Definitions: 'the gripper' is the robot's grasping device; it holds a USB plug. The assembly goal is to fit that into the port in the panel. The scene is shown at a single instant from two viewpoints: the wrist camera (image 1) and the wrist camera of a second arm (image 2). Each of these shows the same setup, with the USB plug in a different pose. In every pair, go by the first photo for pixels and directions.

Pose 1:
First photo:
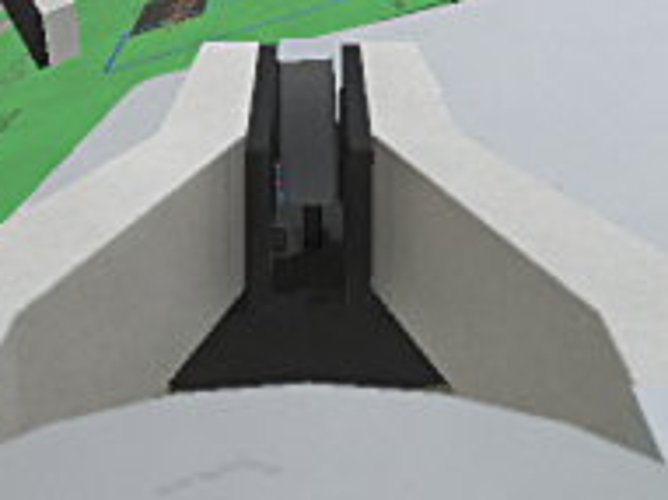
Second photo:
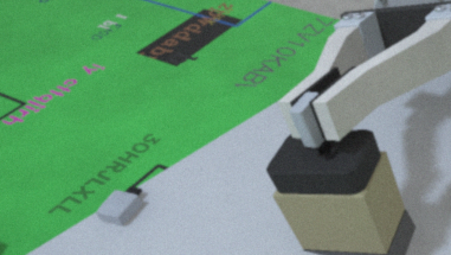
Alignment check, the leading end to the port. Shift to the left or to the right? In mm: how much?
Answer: 4.6 mm left
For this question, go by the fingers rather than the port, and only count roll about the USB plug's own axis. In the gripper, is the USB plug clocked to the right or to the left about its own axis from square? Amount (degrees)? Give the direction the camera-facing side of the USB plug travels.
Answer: 0°
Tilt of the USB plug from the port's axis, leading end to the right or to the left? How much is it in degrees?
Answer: 1° left
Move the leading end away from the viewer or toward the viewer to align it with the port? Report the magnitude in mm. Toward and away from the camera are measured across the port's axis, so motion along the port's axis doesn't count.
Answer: 1.0 mm away
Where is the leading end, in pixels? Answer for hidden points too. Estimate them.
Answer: (313, 239)
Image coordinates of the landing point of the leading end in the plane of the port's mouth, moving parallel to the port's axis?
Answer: (313, 241)

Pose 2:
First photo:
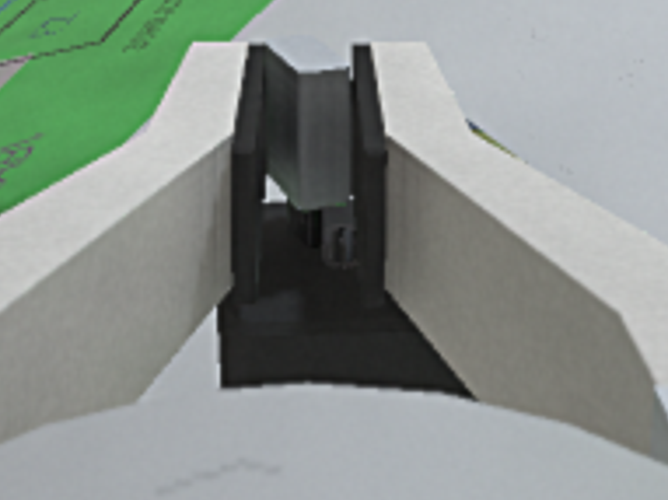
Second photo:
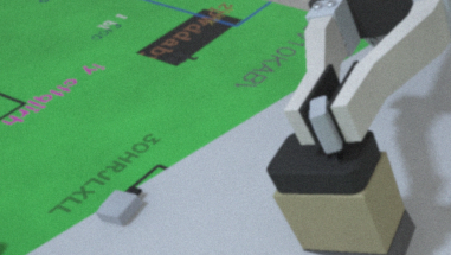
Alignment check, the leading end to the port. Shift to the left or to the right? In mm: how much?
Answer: 4.9 mm right
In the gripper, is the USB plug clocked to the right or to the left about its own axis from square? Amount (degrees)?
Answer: 22° right
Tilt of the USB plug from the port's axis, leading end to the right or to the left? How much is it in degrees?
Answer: 2° left
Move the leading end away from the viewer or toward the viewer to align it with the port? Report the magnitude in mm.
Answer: 2.5 mm toward
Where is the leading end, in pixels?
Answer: (304, 234)
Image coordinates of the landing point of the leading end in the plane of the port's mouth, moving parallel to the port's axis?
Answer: (304, 237)
